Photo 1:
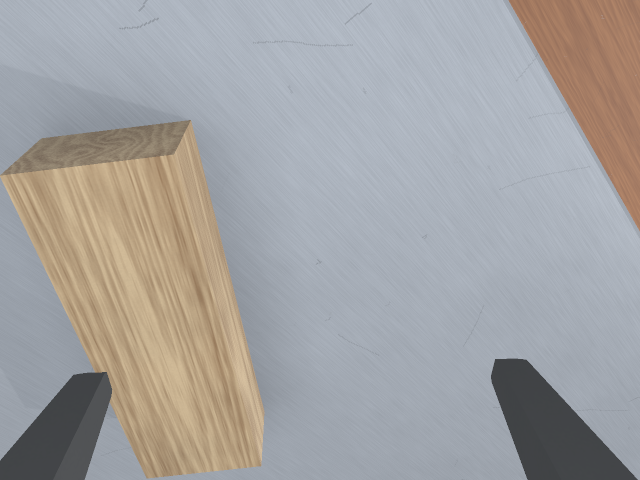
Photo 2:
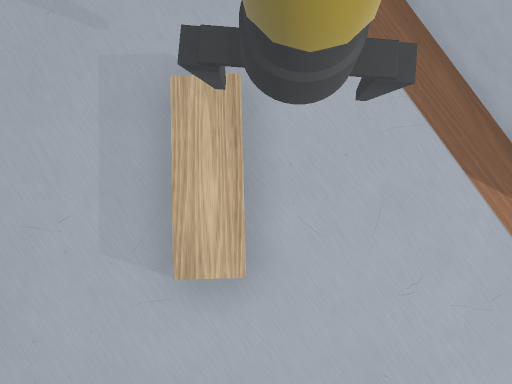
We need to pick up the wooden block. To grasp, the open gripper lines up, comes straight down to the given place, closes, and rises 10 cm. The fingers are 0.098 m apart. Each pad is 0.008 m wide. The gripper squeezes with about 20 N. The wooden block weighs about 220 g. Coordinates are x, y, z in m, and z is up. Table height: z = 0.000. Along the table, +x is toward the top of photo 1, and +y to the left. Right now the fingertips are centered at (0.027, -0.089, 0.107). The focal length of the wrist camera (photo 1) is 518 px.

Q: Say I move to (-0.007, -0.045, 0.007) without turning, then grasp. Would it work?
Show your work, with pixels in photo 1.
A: Open fingertips: (93, 266) and (312, 260)
Their height above the table: 0.007 m
Way in: a finger hits the wooden block at (66, 312).
Answer: No.
